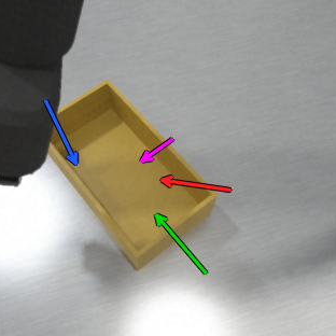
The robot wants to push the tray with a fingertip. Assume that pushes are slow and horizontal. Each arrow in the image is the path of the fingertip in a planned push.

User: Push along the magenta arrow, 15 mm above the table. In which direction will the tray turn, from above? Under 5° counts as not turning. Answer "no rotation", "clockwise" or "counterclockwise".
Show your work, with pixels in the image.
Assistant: The push goes from (171, 139) to (142, 160).
In the image, it goes mostly left.
The center of mass is at (123, 172).
The push's line passes through the center of mass.
Pushing left, through the center of mass, slides it with almost no turn.
Answer: no rotation
